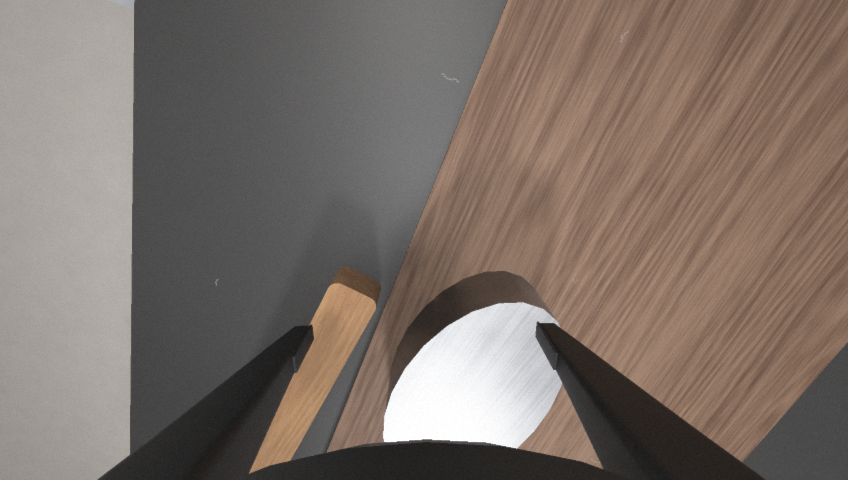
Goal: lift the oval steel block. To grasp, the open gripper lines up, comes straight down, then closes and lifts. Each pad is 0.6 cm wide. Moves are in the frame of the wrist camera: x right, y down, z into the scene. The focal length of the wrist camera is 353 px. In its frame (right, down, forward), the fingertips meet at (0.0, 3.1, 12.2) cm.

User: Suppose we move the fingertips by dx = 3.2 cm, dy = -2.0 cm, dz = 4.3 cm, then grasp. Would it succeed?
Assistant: No
